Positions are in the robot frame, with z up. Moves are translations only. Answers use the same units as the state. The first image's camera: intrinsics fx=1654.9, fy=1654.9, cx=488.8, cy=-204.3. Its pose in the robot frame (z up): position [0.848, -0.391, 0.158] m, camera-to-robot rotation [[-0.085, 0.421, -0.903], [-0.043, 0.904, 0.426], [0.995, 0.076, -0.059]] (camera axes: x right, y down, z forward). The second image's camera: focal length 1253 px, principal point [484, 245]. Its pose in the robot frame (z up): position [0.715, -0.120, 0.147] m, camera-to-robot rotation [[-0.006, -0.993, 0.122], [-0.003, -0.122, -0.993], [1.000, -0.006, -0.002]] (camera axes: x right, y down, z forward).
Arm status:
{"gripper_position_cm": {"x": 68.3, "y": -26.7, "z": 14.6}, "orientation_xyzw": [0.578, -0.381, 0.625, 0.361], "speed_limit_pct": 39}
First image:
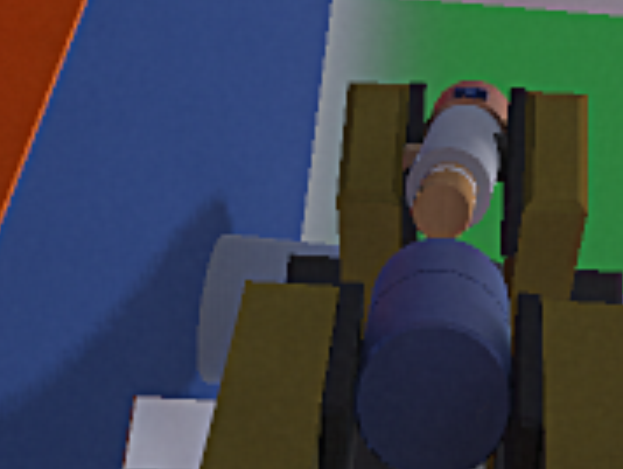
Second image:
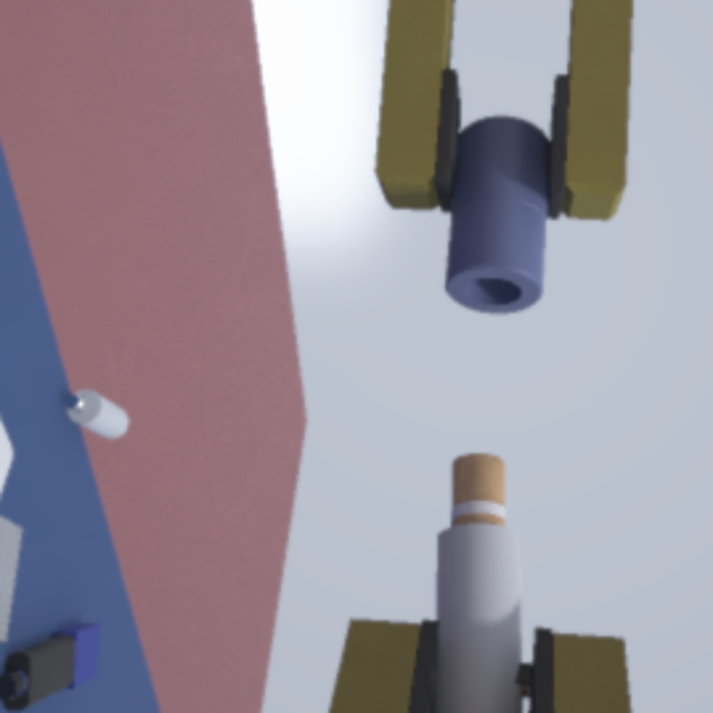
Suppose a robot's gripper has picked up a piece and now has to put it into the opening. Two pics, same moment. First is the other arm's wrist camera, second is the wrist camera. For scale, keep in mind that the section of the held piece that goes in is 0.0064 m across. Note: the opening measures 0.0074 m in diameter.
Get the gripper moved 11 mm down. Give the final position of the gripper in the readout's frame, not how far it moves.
{"x": 68.3, "y": -26.7, "z": 13.5}
